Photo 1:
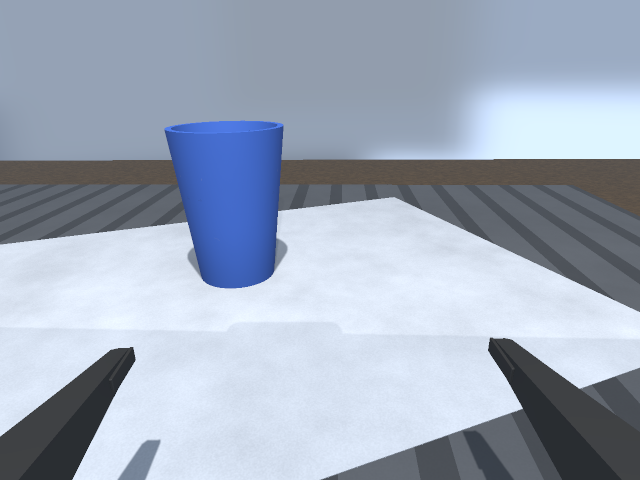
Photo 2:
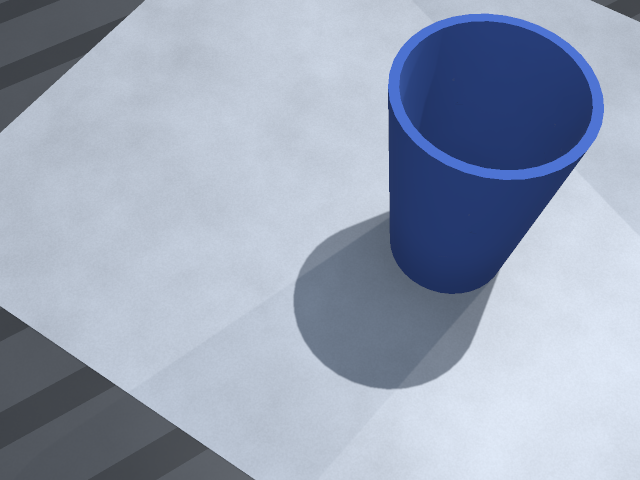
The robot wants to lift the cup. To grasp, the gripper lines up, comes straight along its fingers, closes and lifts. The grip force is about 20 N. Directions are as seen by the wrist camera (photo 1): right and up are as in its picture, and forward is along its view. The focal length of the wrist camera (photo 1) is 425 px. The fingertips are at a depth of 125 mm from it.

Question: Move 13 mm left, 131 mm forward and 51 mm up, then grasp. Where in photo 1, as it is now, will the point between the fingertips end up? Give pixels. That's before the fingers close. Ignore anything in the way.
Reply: (295, 208)

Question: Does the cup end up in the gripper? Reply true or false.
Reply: false
